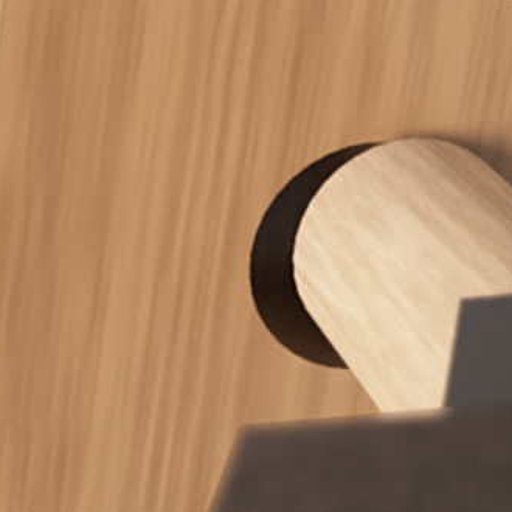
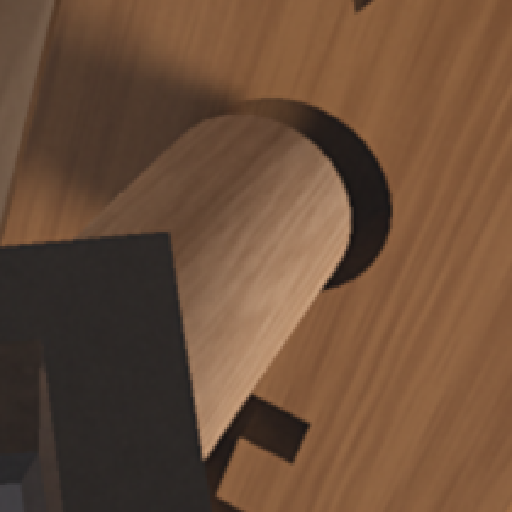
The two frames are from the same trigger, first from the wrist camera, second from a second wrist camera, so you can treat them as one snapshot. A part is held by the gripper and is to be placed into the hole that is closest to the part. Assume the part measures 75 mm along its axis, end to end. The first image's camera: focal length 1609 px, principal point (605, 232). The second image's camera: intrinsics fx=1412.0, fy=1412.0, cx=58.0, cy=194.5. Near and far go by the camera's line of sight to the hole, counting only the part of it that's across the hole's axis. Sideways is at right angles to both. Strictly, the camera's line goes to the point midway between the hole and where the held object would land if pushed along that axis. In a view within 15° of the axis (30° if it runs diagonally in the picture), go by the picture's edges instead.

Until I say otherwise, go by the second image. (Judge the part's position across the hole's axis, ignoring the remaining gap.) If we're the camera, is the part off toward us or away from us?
away from us
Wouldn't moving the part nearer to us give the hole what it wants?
Yes
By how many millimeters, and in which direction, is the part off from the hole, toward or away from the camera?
2.8 mm away from the camera
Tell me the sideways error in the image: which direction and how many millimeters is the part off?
Left, 2.4 mm
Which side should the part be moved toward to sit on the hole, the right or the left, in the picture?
right
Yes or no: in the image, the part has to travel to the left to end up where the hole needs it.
No
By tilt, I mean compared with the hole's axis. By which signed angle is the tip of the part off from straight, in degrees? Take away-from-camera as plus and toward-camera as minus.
+2°
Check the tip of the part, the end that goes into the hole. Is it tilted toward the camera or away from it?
Away from it
